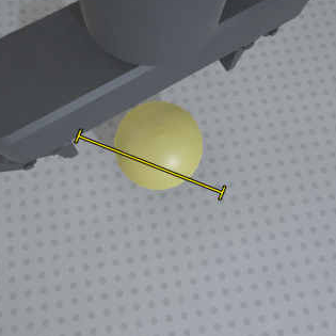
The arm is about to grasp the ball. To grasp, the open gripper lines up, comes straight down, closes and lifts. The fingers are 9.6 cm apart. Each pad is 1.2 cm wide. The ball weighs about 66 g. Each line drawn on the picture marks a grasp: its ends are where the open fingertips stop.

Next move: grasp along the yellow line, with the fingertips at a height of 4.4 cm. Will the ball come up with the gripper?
No
